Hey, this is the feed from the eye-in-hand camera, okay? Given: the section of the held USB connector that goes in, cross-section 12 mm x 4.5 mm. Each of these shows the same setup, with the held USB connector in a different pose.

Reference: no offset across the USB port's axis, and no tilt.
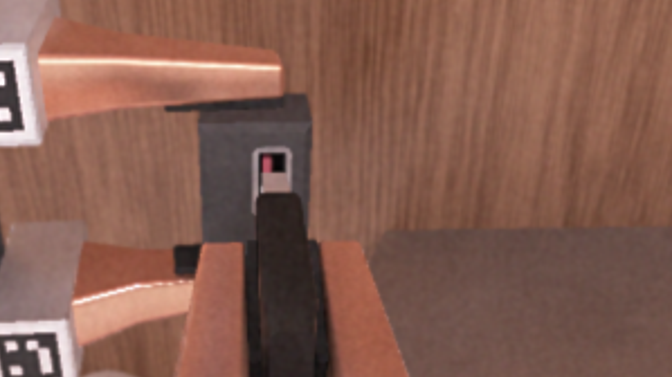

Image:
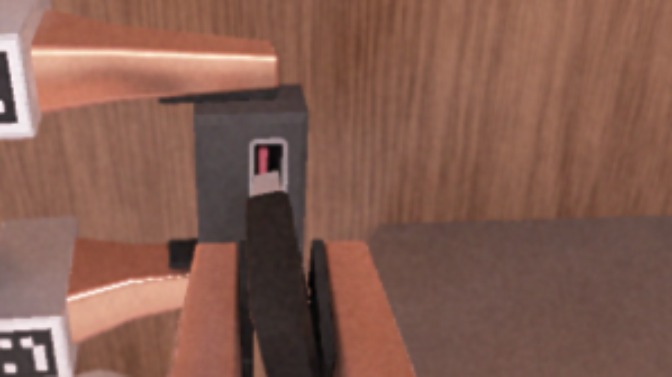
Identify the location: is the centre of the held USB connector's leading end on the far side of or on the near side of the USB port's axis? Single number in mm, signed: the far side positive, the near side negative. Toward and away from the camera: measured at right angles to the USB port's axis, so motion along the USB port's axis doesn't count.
2
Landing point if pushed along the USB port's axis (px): (269, 184)
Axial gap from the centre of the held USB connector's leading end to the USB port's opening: 7 mm

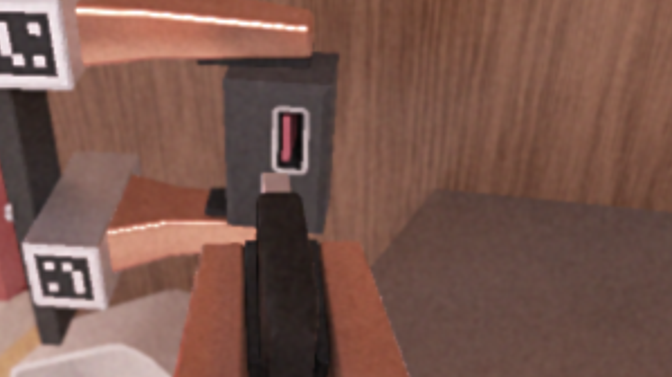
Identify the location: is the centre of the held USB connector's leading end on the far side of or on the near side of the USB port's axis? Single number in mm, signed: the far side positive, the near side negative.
2
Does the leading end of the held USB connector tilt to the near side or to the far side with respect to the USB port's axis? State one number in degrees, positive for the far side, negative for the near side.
8.2
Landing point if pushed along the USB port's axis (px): (289, 150)
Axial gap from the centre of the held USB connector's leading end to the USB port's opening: 19 mm

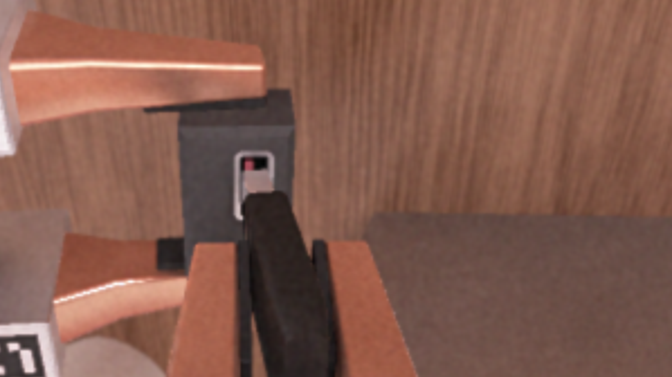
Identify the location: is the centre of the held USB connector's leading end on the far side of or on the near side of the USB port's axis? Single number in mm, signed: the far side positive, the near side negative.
0
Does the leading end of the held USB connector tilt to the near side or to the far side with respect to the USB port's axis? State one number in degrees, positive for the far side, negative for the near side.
3.0
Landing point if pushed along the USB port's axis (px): (254, 187)
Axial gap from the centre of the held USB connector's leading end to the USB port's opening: 4 mm

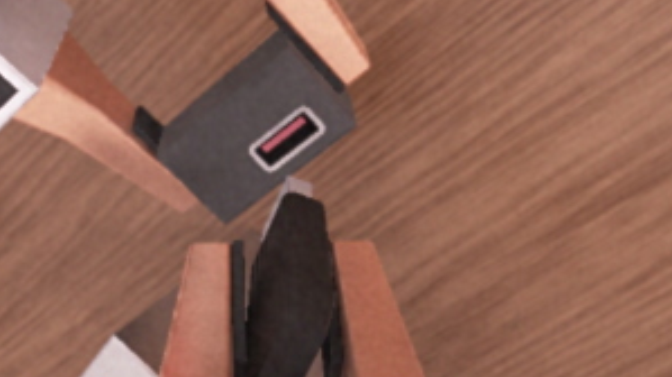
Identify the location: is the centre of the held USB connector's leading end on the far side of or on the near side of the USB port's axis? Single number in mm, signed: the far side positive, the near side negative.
5
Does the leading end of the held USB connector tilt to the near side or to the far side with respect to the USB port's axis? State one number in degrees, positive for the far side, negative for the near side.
5.2
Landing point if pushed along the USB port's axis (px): (284, 164)
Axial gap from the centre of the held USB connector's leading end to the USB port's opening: 17 mm

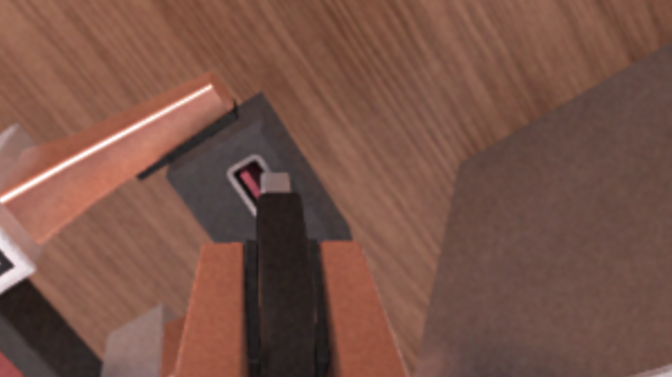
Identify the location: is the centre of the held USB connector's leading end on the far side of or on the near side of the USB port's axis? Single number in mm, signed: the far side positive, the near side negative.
1
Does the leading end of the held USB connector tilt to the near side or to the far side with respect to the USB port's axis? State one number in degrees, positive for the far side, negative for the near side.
-2.1
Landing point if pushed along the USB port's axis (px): (274, 198)
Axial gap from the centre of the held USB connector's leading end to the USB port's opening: 2 mm

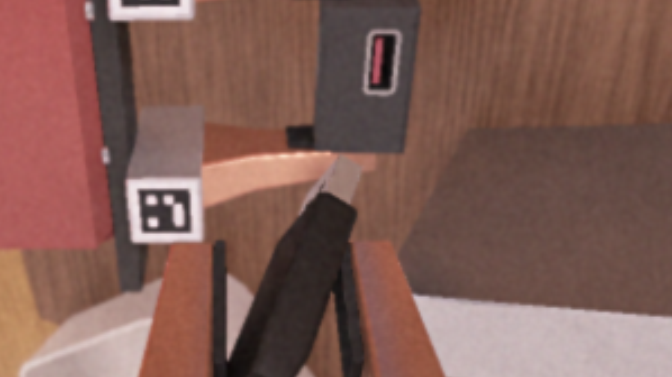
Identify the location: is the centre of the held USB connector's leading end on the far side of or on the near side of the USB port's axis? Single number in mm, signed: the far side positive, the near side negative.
1
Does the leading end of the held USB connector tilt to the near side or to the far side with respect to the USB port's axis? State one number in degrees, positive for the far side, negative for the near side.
-8.3
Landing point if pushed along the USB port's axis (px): (325, 79)
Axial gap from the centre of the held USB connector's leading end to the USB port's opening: 46 mm

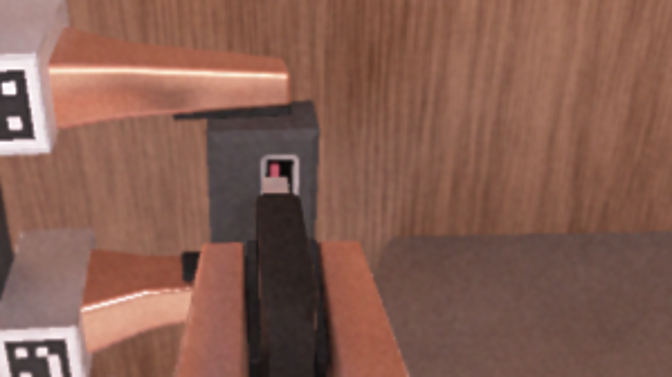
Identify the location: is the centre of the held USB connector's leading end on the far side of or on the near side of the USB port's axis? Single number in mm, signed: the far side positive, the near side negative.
-1
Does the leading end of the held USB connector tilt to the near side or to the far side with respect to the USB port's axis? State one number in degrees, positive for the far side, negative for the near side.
2.4
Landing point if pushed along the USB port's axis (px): (271, 187)
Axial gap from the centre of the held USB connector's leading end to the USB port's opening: 8 mm
